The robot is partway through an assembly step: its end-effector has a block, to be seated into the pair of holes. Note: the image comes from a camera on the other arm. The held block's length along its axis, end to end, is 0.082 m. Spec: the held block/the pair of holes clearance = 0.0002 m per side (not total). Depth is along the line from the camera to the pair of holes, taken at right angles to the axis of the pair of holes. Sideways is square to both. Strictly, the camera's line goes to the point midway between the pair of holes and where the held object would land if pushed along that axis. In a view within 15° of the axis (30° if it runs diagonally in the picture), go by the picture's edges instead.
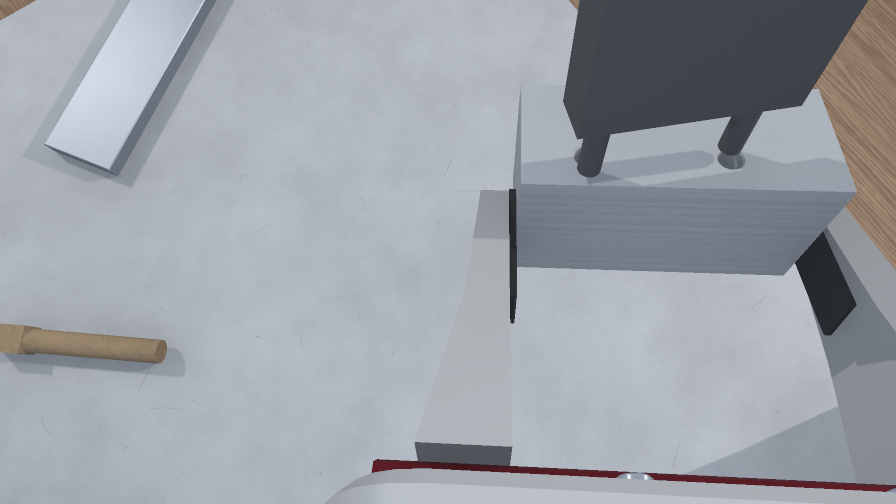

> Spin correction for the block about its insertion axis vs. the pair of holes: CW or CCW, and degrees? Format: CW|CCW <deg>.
CW 13
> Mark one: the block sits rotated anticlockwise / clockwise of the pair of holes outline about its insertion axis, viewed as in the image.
anticlockwise
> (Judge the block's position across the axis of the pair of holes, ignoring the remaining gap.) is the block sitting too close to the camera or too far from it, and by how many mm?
too close to the camera, 2.3 mm
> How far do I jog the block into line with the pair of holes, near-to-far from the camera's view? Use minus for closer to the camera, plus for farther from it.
+2.3 mm
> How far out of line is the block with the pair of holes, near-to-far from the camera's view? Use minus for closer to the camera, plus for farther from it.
-2.3 mm
